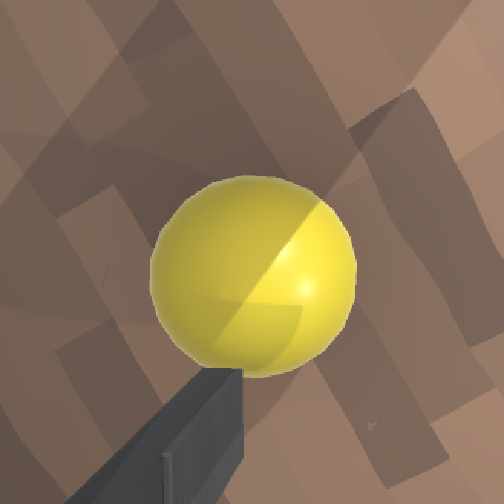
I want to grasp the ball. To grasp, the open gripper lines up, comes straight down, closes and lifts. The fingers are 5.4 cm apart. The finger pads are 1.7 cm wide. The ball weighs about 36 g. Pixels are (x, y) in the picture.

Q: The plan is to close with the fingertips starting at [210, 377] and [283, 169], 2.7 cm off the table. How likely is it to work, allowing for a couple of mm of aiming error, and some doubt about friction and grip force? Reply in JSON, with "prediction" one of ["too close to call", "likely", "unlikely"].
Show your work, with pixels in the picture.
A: Way in: clear.
The fingers overlap it by 2.2 cm from their tips.
Width at the pads: 4.7 cm
Once gripped, the pads press on it about 10° from head-on.
Weight: about 36 g
Center of mass: [256, 275], 0.2 cm horizontally from the middle of where it's gripped
The pads can hold that.
Answer: {"prediction": "likely"}
